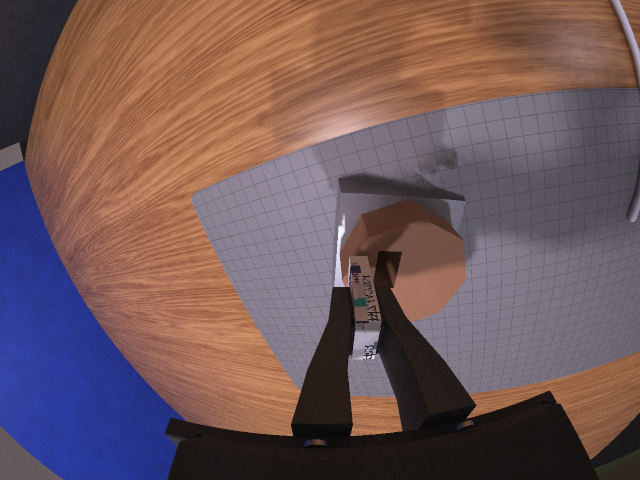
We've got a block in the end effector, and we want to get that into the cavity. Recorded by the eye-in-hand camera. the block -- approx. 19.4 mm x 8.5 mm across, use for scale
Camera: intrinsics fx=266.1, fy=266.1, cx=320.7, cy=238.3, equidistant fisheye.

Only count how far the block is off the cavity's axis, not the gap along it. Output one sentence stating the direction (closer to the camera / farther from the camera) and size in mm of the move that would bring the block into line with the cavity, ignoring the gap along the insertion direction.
Move it 4.9 mm farther from the camera.
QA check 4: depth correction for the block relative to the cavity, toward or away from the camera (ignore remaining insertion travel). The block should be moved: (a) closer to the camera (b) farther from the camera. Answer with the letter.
b
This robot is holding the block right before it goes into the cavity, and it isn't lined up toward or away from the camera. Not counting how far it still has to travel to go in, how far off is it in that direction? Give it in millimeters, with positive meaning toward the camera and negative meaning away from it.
+4.9 mm
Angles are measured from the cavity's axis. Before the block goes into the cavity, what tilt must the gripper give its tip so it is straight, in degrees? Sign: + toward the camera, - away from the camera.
+5°
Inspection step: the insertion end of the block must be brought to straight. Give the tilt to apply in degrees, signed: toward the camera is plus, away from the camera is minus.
5°
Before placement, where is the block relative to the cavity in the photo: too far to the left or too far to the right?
It's too far to the left.
